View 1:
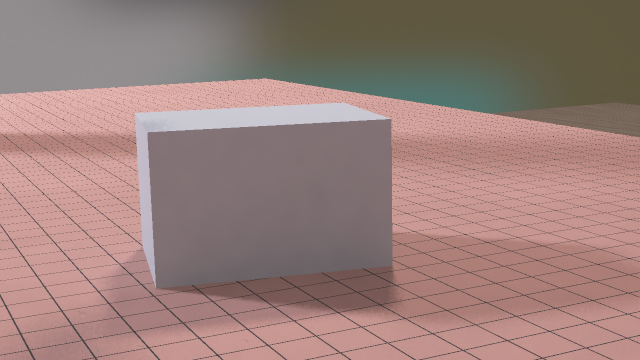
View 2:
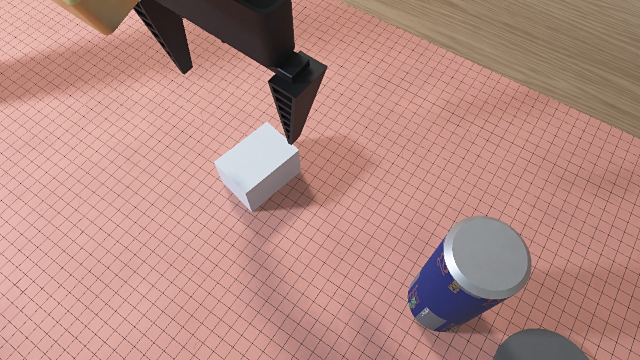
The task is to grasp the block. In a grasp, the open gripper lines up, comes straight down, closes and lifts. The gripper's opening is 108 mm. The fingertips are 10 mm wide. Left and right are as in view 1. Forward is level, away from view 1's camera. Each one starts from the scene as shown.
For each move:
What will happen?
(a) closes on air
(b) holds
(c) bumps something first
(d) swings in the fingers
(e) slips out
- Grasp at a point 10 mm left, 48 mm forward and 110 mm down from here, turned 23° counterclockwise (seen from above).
c
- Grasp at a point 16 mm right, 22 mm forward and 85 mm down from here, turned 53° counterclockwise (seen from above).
e
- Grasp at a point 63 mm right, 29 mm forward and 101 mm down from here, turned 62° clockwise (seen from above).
c
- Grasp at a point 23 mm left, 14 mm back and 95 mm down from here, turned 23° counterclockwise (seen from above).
e
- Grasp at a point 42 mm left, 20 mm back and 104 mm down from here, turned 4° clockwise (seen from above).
a
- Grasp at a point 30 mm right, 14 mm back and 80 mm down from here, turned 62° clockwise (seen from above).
e
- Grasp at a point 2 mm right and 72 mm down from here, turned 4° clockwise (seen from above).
a
